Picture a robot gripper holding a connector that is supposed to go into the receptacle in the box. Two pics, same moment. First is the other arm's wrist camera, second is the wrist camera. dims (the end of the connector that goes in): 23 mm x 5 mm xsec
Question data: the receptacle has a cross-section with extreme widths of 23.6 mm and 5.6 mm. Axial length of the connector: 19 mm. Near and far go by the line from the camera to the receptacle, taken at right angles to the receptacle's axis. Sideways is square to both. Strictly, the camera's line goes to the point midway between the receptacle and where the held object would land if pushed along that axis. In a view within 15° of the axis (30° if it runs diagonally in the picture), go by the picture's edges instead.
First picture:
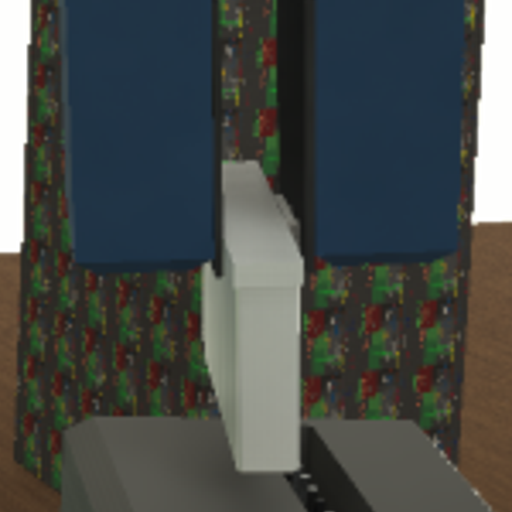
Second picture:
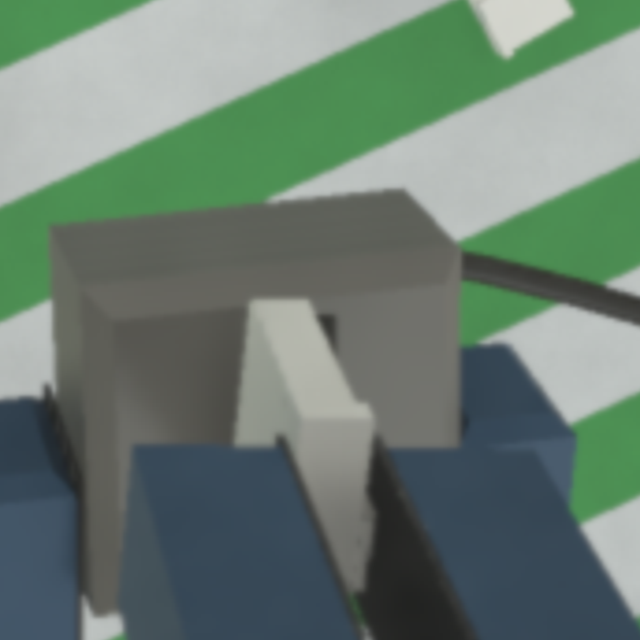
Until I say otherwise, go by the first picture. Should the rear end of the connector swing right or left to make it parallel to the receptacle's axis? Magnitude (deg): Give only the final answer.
Right, 3.5 degrees
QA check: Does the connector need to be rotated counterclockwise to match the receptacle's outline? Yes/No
Yes
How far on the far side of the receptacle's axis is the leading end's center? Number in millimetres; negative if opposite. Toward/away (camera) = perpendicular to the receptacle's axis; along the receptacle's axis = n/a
3
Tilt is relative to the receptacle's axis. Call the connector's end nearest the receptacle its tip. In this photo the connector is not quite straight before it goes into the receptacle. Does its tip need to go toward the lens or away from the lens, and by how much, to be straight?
Toward the lens, 5.8°
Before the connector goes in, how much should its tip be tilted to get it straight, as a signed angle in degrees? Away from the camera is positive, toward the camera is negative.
-5.8°
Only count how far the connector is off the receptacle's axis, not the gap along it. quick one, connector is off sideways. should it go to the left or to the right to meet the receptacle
to the right
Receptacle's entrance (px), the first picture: x=317, y=477
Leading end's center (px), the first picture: x=248, y=410
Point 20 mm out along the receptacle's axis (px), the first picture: x=333, y=253
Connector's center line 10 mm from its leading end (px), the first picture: x=247, y=305
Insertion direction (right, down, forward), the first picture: [-0.02, 0.98, 0.18]
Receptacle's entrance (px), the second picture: x=307, y=437
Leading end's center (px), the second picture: x=265, y=415
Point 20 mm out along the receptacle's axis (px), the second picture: x=390, y=563
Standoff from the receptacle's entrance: 4 mm
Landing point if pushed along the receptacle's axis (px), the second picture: x=251, y=392
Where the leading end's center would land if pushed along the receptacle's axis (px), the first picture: x=245, y=453
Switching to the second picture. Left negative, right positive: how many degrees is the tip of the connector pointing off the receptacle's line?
6.5°
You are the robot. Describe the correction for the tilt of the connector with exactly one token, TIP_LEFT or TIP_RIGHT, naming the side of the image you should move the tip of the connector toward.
TIP_LEFT
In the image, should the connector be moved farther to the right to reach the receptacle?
Yes
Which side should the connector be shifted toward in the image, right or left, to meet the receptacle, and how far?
Right, 2 mm
